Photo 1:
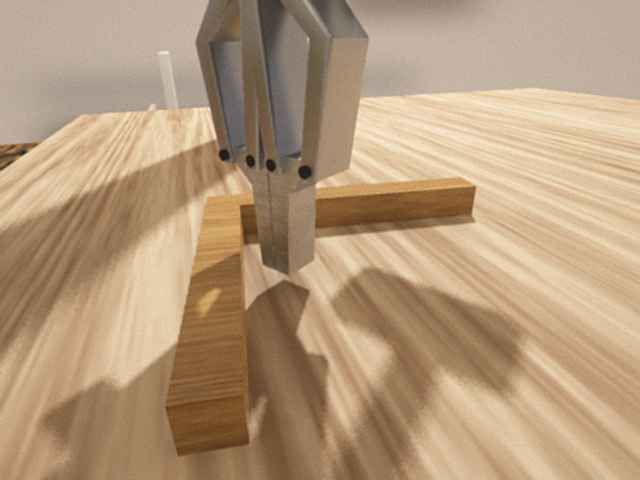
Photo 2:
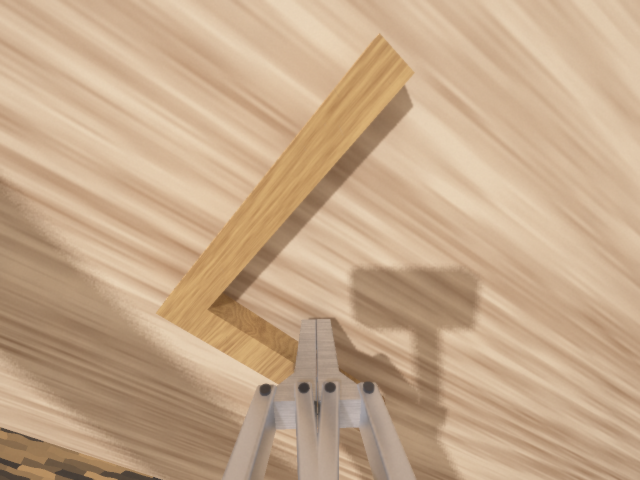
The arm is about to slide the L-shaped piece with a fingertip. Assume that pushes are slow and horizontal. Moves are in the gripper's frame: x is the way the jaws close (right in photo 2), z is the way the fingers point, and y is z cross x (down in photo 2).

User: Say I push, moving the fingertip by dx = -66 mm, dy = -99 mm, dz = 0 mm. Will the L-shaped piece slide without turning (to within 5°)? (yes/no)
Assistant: yes

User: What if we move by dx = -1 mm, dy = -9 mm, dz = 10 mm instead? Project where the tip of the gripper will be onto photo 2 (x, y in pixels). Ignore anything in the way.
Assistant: [313, 307]

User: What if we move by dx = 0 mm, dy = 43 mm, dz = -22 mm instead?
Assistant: [317, 423]

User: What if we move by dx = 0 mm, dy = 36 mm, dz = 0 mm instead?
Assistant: [317, 380]

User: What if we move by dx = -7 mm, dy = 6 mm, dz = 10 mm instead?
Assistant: [303, 328]
